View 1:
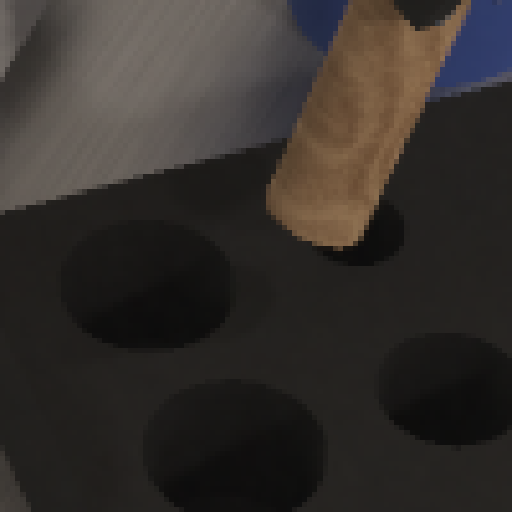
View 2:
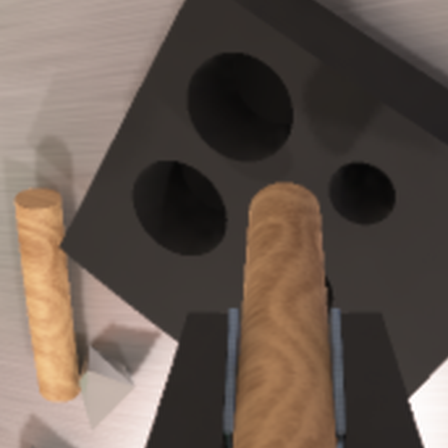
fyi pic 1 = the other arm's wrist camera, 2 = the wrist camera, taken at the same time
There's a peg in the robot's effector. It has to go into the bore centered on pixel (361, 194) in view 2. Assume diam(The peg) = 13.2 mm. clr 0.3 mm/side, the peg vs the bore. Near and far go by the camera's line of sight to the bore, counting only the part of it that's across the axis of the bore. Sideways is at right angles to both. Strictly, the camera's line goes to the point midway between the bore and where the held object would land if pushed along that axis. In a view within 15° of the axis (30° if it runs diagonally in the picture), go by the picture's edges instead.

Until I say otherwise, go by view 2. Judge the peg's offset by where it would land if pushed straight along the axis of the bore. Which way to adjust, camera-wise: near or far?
Near.
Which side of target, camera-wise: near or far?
Far.
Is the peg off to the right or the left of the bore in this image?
The left
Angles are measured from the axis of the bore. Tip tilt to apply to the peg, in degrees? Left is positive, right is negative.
-21°
